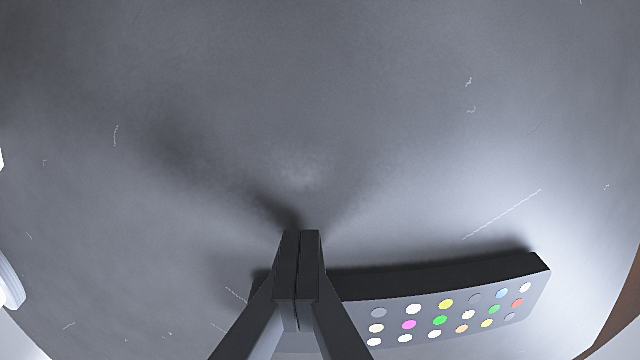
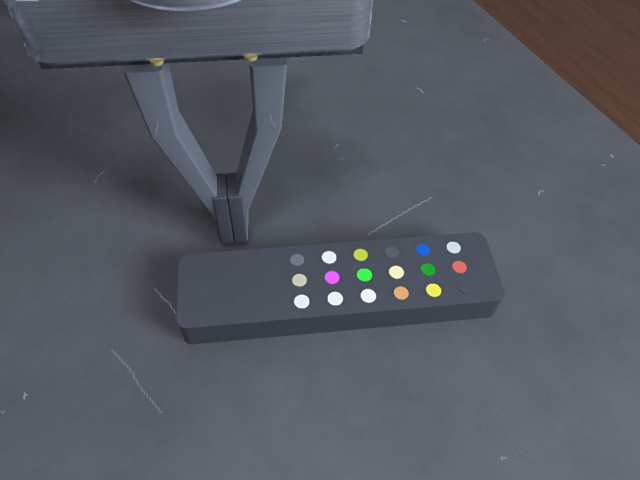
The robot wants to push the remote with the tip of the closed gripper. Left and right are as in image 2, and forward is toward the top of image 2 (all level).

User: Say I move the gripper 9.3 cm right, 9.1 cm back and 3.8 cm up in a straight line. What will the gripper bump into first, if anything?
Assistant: The remote
